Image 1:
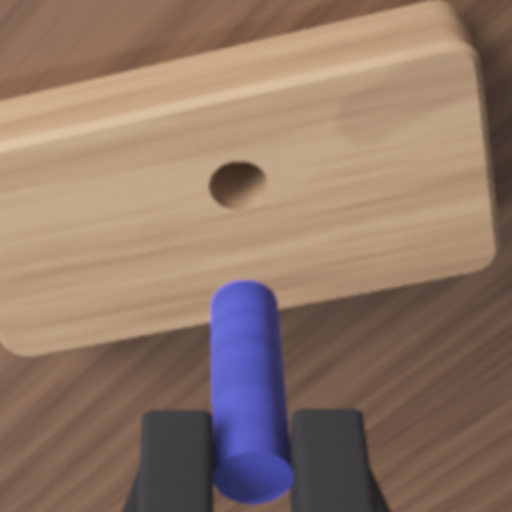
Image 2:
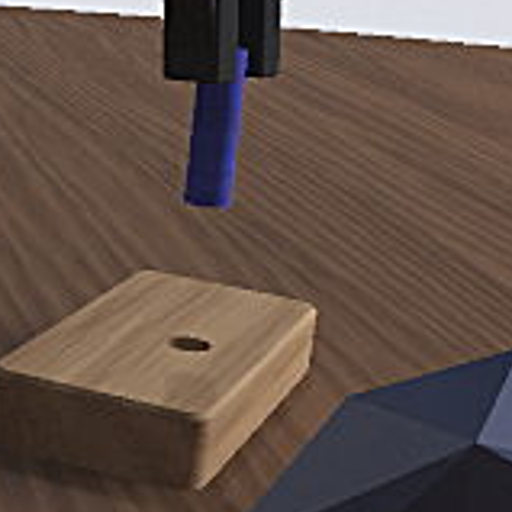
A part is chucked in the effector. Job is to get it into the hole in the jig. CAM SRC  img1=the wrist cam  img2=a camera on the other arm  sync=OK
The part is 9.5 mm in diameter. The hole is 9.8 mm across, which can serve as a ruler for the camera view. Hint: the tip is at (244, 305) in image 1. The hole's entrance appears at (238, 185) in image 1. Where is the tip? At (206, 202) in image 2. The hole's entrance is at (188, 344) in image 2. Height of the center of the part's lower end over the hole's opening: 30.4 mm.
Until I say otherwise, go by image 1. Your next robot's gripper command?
It's lined up and straight, so push it straight in.
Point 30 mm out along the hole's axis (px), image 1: (243, 304)
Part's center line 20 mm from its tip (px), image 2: (217, 105)
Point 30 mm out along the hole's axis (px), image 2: (206, 204)
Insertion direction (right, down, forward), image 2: [-0.08, 0.97, 0.24]
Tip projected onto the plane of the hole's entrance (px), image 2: (188, 344)
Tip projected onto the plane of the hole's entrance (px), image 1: (238, 185)
